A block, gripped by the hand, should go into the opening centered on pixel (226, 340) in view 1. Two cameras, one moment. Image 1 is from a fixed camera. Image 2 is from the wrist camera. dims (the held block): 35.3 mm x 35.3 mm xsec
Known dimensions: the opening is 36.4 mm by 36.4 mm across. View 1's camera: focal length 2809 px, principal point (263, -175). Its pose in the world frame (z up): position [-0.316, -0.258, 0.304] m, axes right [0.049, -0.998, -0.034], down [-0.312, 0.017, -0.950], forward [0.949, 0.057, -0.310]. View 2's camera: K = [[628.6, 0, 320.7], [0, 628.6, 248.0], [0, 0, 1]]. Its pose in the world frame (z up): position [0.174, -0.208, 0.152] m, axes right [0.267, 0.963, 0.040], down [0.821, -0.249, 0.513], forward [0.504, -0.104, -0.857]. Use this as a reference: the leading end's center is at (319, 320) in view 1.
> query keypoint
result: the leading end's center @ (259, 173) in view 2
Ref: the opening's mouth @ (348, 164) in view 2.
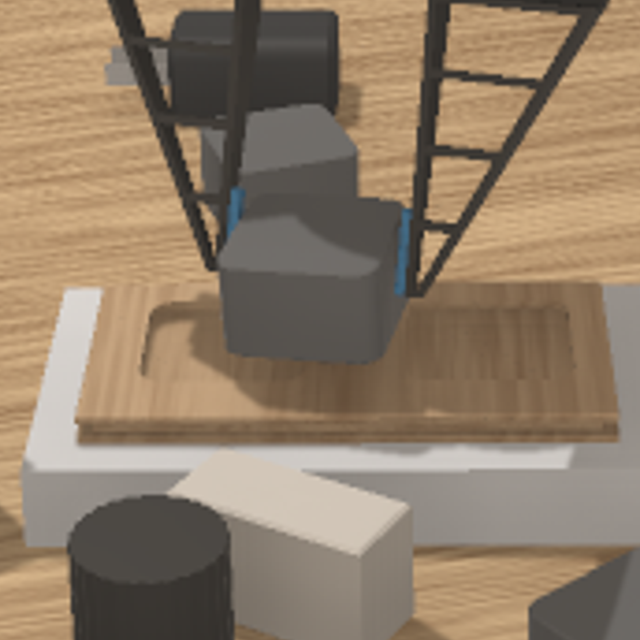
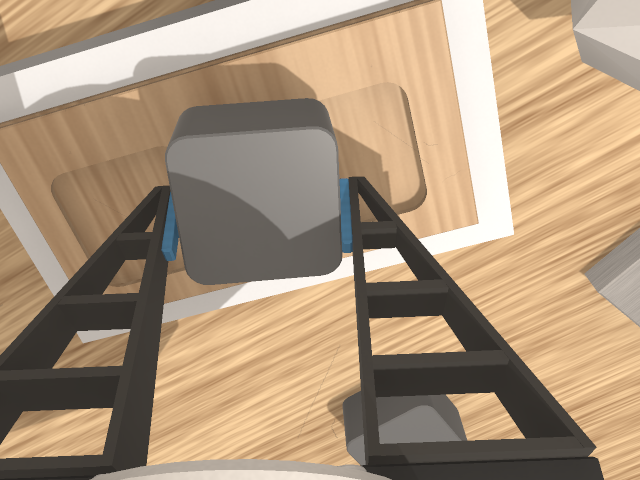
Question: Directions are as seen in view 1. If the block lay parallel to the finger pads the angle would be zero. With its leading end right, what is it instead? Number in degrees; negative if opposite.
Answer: 4
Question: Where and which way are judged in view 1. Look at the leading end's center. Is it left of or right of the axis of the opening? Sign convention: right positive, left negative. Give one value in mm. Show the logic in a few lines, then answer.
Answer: Leading end at (319, 320), opening at (226, 340)
Gap along the axis ≈ 8.9 mm
Pushed straight in, it lands at (320, 356)
Its miss has a component of 93.5 px right
Scale that way ≈ 4.54 px/mm
Offset = 93.5 / 4.54 = 20.6 mm
Final answer: 20.6
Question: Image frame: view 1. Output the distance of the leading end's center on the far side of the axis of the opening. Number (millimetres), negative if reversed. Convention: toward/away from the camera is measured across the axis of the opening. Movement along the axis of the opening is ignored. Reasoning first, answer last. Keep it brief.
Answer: View 1: leading end at (319, 320), opening at (226, 340)
View 2: leading end at (259, 173), opening at (348, 164)
Let g be the gap along the axis, d the offset away from view 1's camera, and s the offset to the right in view 1
s ≈ 20.6 mm
In view 1 it looks 3.4 mm out along the axis: 0.88 g + 0.48 d - 0.01 s = 3.4
In view 2 it looks -2.1 mm out along the axis: 0.4 g + 0.91 d + 0.12 s = -2.1
Solving: g = 9.0 mm, d = -9.0 mm
Final answer: -9.0
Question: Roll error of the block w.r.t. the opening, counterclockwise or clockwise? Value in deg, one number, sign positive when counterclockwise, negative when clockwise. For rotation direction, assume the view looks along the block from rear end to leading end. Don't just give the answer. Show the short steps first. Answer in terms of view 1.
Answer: Across its leading end, its midline runs from (243, 315) to (396, 325)
Matched to the opening, that would run from (241, 323) to (398, 316)
So it's rolled about 13° clockwise
Final answer: -13
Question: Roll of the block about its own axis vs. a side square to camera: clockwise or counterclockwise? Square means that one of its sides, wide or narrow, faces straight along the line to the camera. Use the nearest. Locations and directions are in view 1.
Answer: Clockwise
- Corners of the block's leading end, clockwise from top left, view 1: (264, 277), (413, 286), (378, 366), (222, 355)
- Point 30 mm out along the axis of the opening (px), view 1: (221, 217)
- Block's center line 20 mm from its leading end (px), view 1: (312, 238)
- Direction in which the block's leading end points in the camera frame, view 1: [0.08, 0.94, 0.33]
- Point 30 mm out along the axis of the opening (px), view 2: (359, 219)
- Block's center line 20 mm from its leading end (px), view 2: (258, 208)
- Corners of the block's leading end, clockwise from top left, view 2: (176, 109), (326, 98), (332, 230), (198, 241)
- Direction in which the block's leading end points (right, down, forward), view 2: [-0.08, -0.48, 0.87]
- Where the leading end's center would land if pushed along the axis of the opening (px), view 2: (260, 158)
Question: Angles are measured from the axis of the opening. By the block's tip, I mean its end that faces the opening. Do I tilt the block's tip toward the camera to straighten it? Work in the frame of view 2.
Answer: Yes.
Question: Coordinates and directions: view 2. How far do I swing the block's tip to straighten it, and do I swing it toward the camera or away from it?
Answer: 2°, toward the camera
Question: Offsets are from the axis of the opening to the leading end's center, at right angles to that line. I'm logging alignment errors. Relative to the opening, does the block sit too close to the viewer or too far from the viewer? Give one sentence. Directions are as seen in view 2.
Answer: It sits too close to the viewer.
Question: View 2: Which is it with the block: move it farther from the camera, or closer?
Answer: Move it farther from the camera, 2.5 mm.
